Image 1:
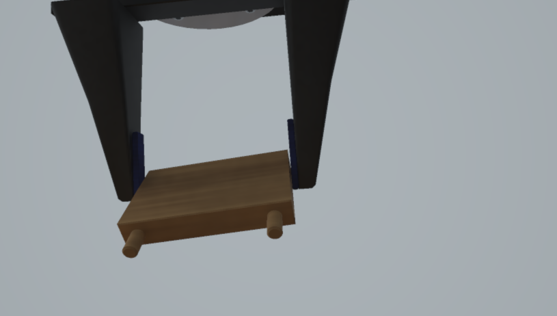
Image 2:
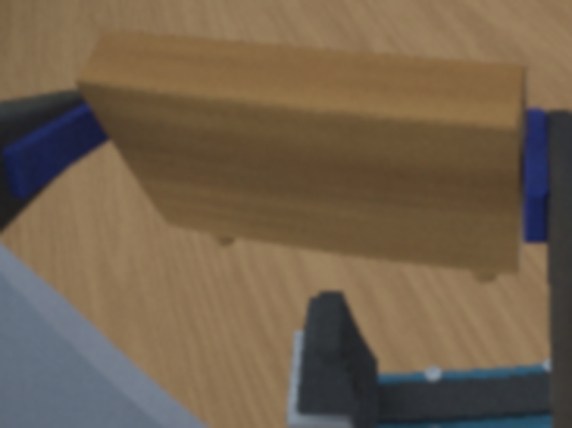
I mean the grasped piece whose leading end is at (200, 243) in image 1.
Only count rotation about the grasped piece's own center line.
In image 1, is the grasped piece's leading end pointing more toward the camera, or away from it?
toward
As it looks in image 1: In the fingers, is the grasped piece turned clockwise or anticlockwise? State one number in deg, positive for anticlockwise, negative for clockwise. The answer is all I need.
4.5
